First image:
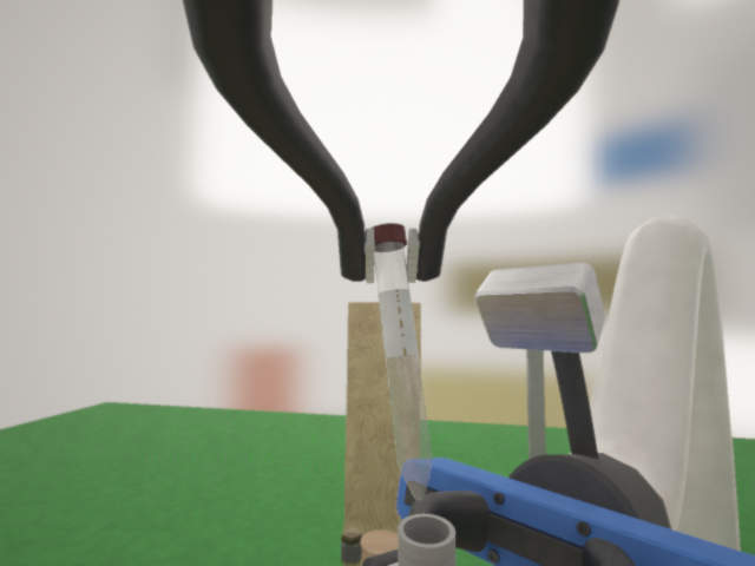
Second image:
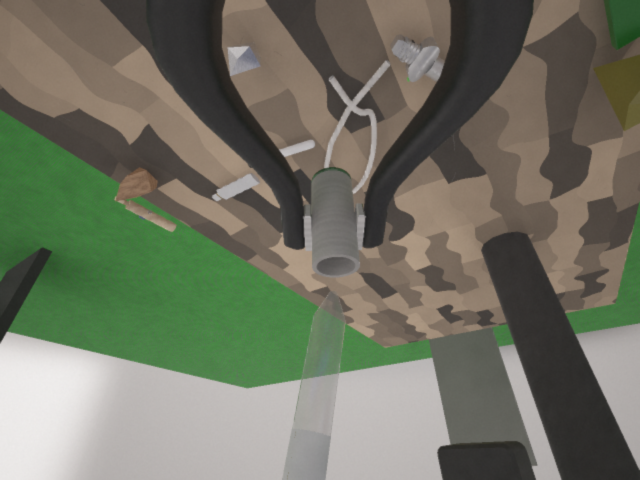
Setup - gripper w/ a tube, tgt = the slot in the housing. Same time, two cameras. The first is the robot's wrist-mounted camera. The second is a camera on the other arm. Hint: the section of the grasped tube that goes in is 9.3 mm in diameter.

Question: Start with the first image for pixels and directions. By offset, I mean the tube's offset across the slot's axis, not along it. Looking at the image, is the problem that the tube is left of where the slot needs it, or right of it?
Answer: It's left of it.
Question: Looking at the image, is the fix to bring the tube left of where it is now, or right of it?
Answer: The fix is to bring it right.
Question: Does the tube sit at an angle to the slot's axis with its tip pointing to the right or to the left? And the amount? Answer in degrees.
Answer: Right, 7.0°
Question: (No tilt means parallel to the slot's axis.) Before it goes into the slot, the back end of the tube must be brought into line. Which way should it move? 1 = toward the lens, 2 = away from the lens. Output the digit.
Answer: 1
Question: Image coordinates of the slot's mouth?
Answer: [426, 529]
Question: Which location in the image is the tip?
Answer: [419, 498]
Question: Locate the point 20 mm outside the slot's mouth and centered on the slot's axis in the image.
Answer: [425, 452]
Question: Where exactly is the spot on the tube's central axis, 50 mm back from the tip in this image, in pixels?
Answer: [396, 311]
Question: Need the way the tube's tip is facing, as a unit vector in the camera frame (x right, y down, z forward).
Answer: [0.11, 0.97, -0.21]
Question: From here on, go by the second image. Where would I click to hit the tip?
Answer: [333, 292]
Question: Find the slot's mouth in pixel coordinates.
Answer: [335, 266]
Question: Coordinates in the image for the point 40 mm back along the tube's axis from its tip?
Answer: [308, 447]
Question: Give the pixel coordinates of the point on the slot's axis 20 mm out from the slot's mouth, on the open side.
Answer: [339, 329]
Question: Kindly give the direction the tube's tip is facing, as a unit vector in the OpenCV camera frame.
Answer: [0.17, -0.80, 0.58]
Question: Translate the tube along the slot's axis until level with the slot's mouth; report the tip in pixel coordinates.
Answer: [332, 268]
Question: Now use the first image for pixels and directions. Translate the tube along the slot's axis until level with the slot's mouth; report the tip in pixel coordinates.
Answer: [419, 530]
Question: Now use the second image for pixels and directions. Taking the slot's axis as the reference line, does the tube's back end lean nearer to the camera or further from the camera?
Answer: Nearer
